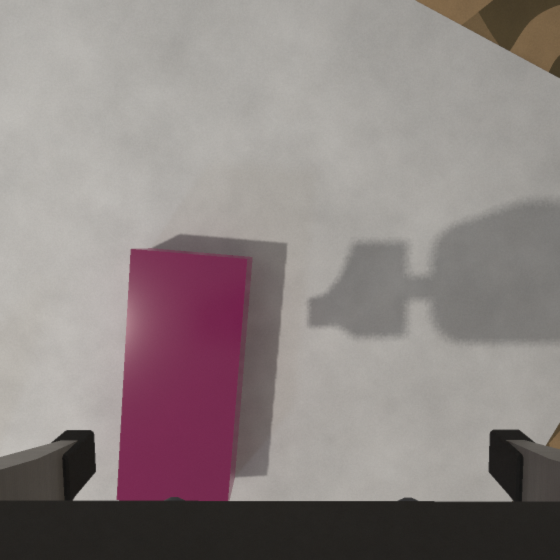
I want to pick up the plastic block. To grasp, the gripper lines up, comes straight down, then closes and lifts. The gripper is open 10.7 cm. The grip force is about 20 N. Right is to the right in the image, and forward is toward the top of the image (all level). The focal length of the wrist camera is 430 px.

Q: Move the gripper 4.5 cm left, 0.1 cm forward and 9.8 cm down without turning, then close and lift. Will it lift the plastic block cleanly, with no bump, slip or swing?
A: Yes.

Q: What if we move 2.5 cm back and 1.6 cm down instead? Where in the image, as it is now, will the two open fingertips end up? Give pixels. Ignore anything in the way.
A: [120, 502] and [461, 503]

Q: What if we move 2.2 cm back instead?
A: [98, 528] and [484, 529]

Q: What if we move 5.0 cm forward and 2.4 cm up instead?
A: [37, 278] and [551, 273]
